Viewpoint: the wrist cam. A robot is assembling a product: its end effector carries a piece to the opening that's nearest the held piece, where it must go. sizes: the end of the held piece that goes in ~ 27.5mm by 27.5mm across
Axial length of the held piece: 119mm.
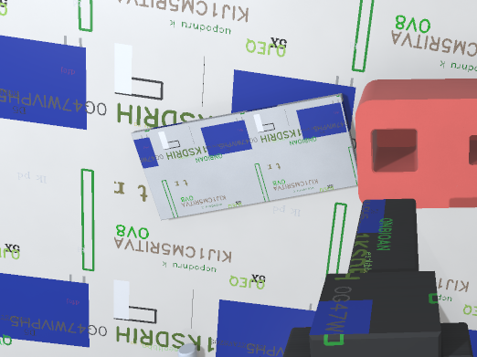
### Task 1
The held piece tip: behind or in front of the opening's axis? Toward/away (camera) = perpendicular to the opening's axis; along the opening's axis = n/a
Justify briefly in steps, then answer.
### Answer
Tip at (390, 223), opening at (395, 151)
Gap along the axis ≈ 64.5 mm
Pushed straight in, it lands at (392, 176)
Its miss has a component of 25.0 px away from the viewer
Scale that way ≈ 1.47 px/mm
Offset = 25.0 / 1.47 = 17.0 mm
Answer: behind
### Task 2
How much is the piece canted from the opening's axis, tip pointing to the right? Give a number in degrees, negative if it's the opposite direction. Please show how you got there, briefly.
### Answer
Tip at (390, 223)
50 mm back along its center line: (386, 272)
If it were straight, that would be at (387, 277)
The difference has a component of 1.0 px to the left
At about 2.33 px/mm, that's 1.0 / 2.33 = 0.4 mm
Its tail end leans asin(0.4 / 50) = 0° that way
Answer: 0
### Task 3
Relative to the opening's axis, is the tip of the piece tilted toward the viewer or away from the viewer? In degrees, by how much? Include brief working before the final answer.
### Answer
If it were straight, the piece would be seen about 27° from end-on
It's seen about 25° from end-on
Its tail end leans 27 - 25 = 2° toward the viewer, so its tip points away from the viewer
Answer: away, 2 degrees
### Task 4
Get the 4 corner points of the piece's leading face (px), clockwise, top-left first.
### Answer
(364, 200), (414, 199), (415, 245), (366, 246)
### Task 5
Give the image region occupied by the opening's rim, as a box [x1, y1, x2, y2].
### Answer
[371, 129, 417, 172]
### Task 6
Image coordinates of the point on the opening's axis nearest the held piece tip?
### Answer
(393, 193)
